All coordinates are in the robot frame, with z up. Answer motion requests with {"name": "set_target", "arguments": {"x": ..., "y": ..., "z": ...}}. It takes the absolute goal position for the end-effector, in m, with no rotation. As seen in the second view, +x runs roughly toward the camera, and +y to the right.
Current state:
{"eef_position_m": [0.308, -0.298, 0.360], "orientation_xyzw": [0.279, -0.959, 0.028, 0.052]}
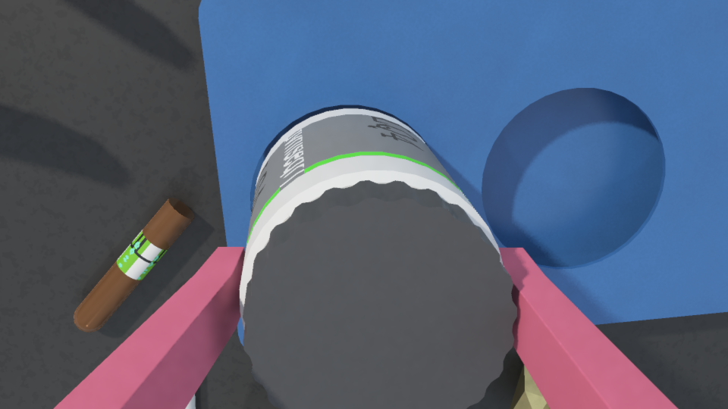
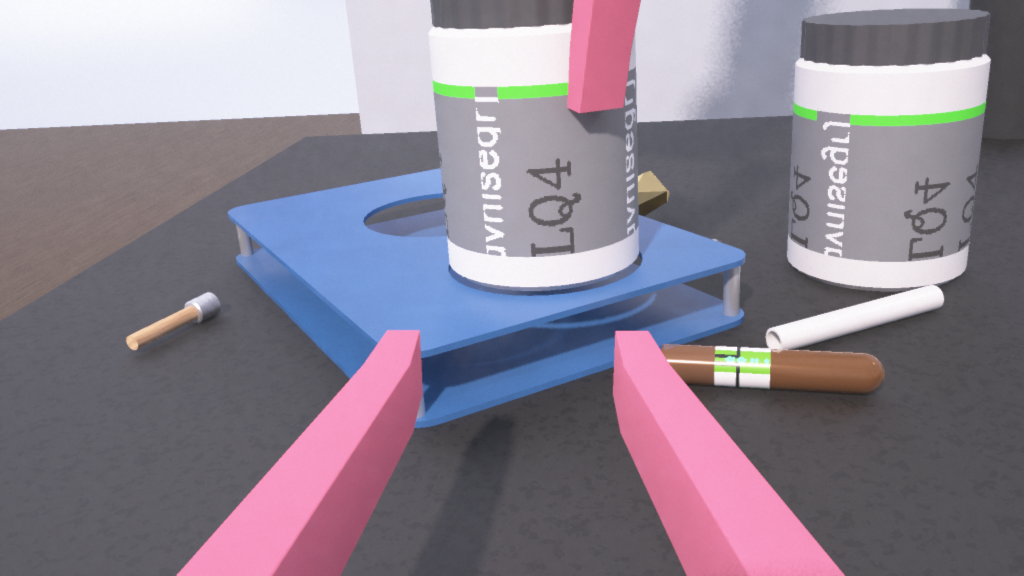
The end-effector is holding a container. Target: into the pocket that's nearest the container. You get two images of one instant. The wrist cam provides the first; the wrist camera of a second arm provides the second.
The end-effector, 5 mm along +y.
{"name": "set_target", "arguments": {"x": 0.308, "y": -0.293, "z": 0.360}}

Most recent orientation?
[0.279, -0.959, 0.028, 0.052]

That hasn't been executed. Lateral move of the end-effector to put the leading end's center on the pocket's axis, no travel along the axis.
{"name": "set_target", "arguments": {"x": 0.308, "y": -0.298, "z": 0.360}}
